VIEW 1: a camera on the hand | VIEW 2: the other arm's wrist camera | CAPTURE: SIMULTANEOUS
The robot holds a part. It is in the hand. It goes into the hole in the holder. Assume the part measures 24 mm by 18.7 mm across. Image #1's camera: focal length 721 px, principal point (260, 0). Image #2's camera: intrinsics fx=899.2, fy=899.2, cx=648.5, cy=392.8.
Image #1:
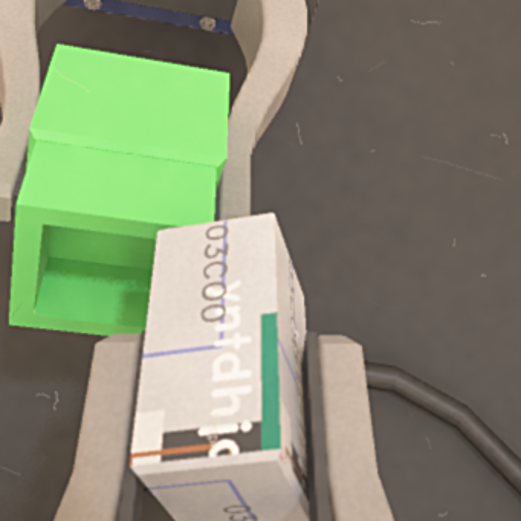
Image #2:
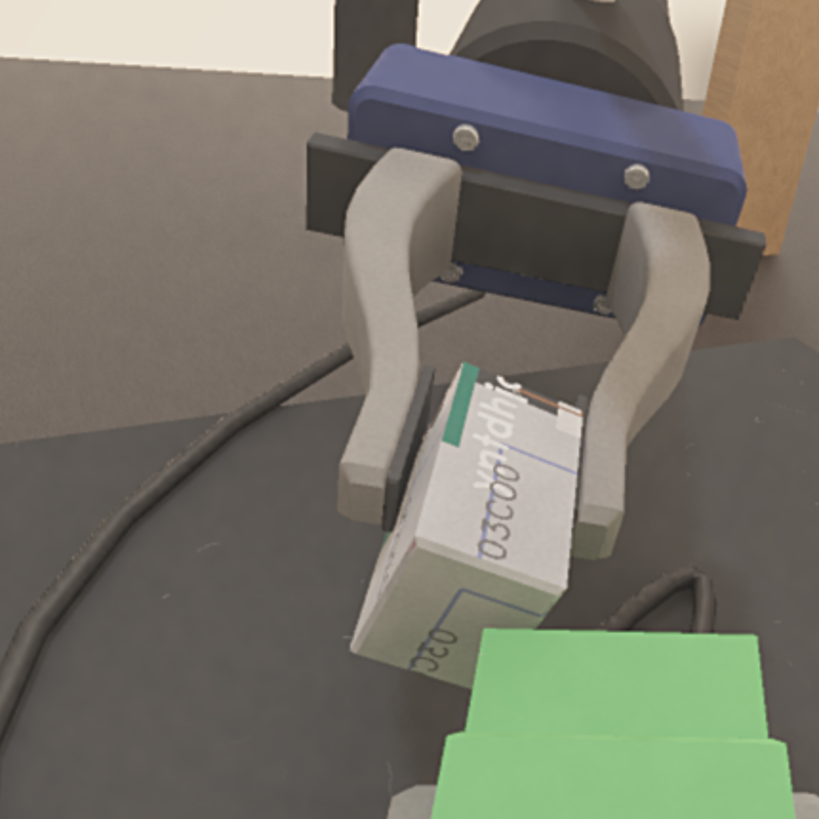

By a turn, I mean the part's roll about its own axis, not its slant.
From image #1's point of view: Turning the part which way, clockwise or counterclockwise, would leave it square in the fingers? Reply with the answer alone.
clockwise
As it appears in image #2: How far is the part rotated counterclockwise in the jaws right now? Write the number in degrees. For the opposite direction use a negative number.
-15
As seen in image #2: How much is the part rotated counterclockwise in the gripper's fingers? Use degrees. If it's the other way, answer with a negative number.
-15
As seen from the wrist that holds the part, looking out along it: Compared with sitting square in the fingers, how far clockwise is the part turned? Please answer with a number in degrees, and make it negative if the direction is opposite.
-15
